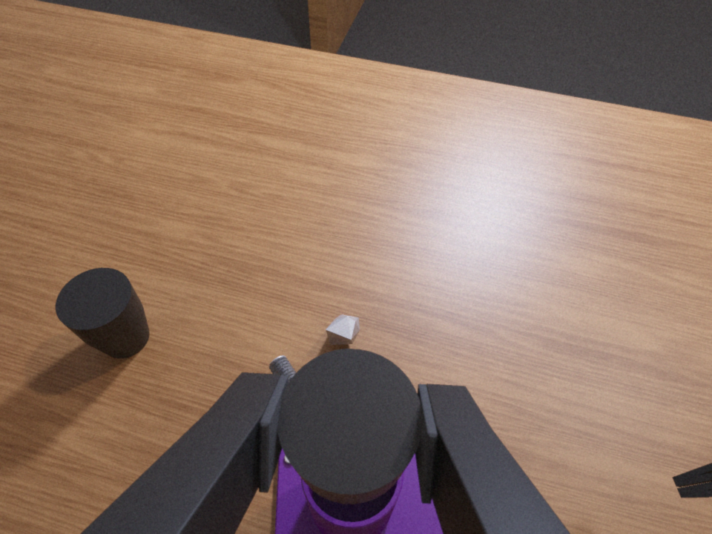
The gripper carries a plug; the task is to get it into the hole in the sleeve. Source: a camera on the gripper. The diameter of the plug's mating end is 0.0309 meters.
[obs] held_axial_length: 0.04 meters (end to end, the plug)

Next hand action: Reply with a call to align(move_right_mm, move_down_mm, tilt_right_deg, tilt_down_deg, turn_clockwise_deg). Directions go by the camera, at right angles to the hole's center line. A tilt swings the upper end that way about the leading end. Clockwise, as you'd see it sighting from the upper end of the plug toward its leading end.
align(0.3, -1.9, 1, -2, 0)
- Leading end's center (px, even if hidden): [351, 456]
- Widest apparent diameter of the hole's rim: 98 px
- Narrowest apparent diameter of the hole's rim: 92 px
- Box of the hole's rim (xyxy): [306, 424, 398, 521]
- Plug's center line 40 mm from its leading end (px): [349, 415]
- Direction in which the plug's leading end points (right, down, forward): [0.00, 0.55, 0.84]
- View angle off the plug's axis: 12 degrees
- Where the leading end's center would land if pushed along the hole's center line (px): [351, 476]
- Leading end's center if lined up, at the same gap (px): [352, 450]
